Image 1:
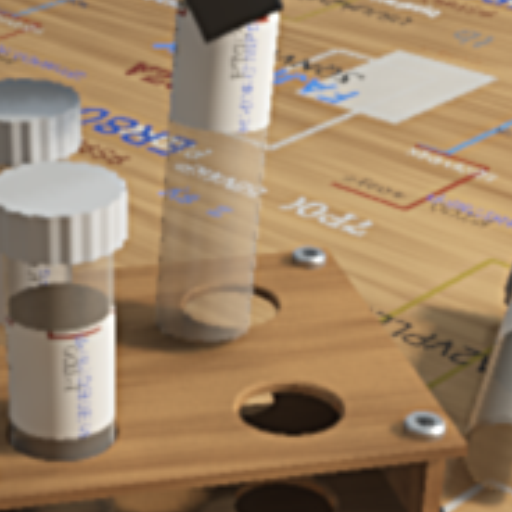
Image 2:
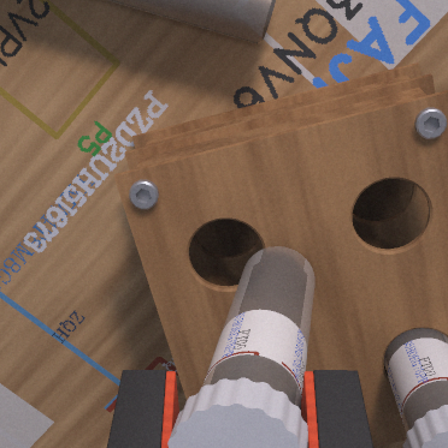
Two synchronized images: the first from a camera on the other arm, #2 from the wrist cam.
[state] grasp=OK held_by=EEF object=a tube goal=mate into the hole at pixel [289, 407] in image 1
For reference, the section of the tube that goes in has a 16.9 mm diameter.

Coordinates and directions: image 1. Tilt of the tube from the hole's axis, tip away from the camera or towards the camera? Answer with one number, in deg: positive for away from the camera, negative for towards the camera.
-7
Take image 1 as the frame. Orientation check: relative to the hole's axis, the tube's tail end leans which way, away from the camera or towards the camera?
Away
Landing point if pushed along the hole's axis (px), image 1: (200, 334)
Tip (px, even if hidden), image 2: (278, 279)
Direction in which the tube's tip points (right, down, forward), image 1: [-0.05, 0.91, 0.41]
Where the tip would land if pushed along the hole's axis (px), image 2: (278, 277)
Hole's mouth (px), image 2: (391, 216)
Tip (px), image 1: (201, 328)
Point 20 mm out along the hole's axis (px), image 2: (407, 249)
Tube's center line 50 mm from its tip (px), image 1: (223, 51)
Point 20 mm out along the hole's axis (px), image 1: (295, 300)
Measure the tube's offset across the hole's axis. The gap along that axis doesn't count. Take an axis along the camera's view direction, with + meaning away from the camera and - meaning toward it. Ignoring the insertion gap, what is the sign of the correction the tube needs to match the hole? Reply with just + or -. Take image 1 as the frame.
-
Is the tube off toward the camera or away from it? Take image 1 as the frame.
away
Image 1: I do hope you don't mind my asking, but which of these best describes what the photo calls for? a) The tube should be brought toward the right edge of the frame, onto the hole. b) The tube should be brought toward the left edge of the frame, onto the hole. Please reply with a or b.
a
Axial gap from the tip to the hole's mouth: 1 mm
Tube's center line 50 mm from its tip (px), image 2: (255, 379)
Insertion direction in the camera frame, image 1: [0.01, 0.85, 0.52]
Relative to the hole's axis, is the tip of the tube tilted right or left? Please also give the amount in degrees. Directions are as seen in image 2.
Right, 6°
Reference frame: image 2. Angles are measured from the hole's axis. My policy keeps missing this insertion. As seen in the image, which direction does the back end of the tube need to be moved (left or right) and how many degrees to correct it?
Right, 6 degrees
